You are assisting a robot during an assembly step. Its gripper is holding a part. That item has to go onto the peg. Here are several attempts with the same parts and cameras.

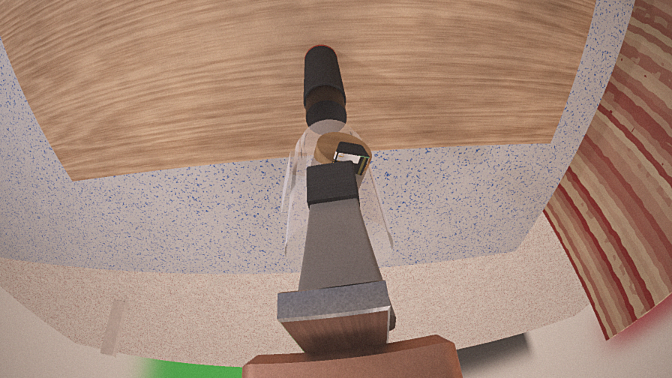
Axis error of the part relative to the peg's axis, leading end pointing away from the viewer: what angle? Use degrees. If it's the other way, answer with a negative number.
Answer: 0
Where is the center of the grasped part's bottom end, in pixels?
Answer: [328, 143]
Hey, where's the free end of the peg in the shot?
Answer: [326, 118]
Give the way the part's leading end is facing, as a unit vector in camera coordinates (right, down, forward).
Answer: [-0.07, -0.70, 0.71]

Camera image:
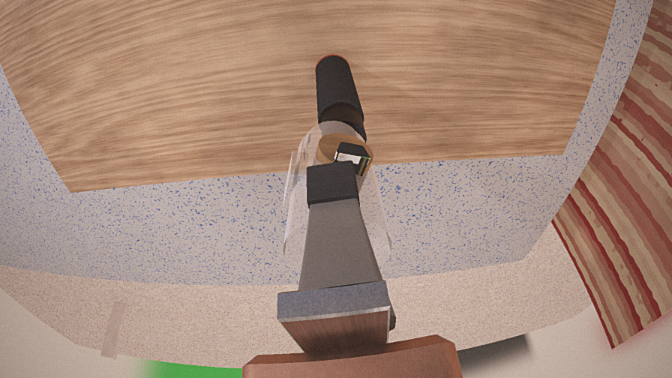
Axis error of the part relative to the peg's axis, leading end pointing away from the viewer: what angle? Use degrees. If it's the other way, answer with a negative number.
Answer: 1
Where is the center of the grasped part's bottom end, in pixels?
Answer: [332, 144]
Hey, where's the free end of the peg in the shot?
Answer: [344, 140]
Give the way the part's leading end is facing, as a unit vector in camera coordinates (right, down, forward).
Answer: [-0.04, -0.69, 0.72]

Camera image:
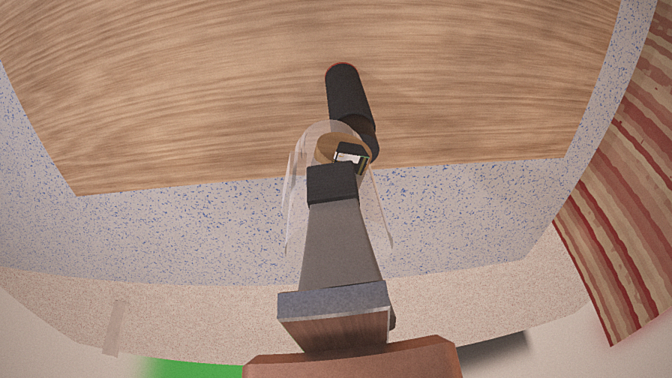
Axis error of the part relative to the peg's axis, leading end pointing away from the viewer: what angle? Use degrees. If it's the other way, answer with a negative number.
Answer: 1
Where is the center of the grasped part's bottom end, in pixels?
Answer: [328, 143]
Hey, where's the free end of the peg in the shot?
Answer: [358, 151]
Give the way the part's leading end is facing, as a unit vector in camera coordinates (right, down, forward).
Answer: [-0.07, -0.70, 0.71]

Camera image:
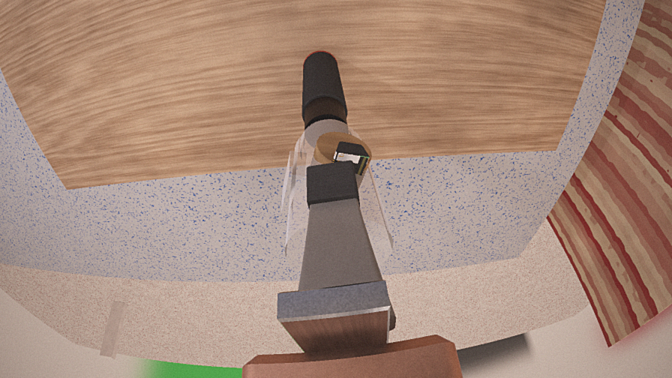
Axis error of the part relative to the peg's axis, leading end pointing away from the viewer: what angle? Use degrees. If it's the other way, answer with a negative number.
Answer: 0
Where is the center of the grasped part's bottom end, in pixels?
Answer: [328, 142]
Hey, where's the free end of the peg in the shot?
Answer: [326, 133]
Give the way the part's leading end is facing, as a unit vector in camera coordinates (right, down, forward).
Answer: [-0.08, -0.70, 0.71]

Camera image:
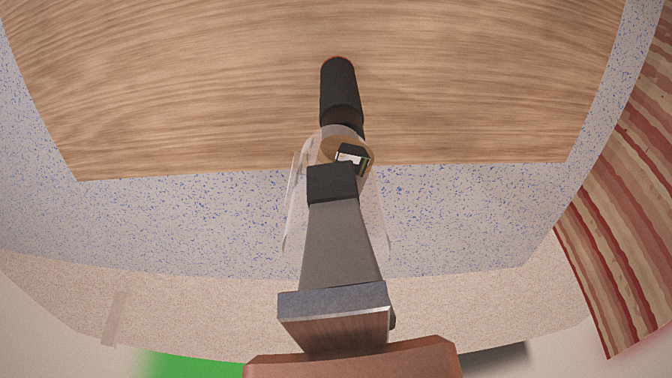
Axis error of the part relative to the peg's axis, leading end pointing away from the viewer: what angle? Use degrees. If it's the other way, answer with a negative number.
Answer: 3
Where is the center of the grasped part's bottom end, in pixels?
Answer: [334, 148]
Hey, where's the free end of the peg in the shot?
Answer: [343, 140]
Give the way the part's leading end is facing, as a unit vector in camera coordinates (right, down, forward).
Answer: [-0.01, -0.66, 0.75]

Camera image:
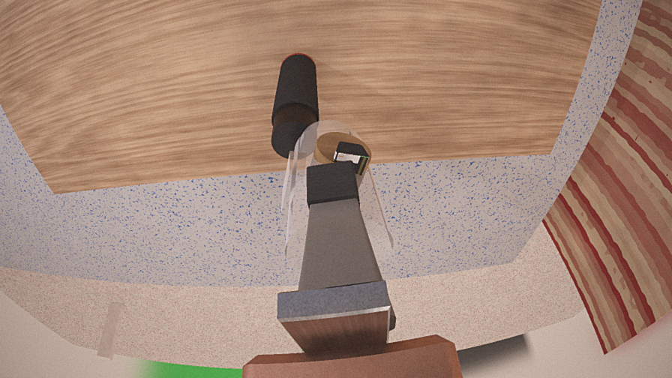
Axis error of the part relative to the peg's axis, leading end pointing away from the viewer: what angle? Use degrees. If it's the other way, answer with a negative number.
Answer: 0
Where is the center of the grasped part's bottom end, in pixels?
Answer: [328, 143]
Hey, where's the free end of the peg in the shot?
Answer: [294, 141]
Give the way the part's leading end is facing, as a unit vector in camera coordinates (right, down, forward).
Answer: [-0.08, -0.70, 0.71]

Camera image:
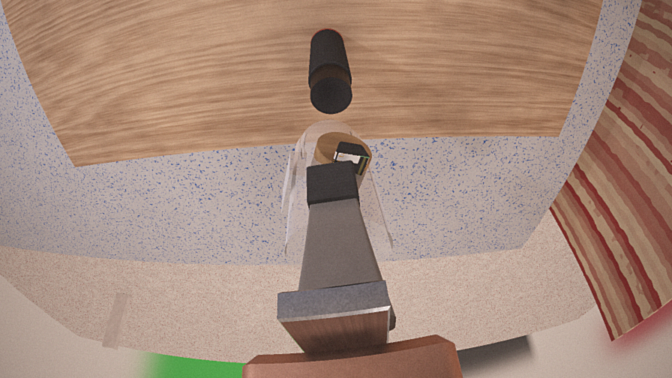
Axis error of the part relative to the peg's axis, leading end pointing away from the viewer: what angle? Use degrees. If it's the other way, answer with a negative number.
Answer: 0
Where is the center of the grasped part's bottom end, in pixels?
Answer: [328, 143]
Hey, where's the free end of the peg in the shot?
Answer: [331, 96]
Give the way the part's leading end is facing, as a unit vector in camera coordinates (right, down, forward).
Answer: [-0.07, -0.70, 0.71]

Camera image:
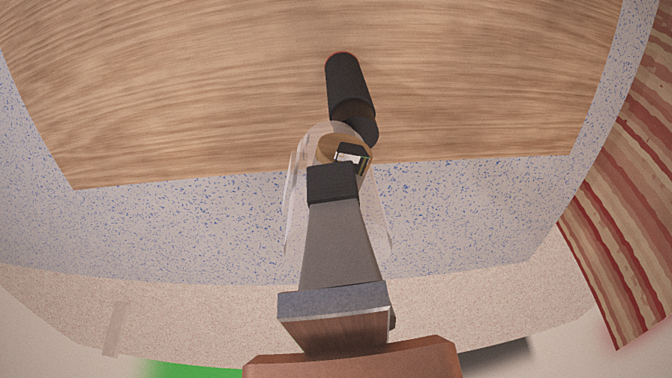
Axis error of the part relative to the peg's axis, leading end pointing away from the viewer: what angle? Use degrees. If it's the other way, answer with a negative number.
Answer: 0
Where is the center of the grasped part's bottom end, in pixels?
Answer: [330, 144]
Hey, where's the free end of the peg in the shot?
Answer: [356, 135]
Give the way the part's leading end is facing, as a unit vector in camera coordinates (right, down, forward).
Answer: [-0.05, -0.69, 0.72]
